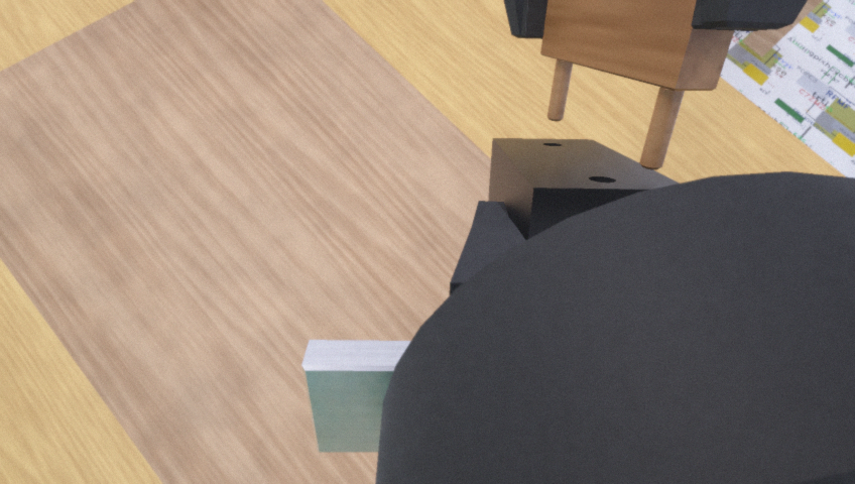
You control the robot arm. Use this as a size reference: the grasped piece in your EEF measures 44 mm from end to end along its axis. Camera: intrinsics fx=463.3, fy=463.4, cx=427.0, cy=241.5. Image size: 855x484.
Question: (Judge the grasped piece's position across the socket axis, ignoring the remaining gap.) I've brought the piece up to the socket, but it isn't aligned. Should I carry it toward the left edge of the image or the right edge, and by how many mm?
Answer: The left edge, 4.3 mm
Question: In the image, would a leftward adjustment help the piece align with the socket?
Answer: Yes
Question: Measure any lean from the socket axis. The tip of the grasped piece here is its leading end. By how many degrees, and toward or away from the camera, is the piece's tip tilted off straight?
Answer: 5 degrees, away from the camera.
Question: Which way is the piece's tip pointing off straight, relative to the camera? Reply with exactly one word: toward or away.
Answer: away
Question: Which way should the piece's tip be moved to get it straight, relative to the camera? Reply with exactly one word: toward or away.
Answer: toward
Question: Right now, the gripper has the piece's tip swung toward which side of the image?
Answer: Left
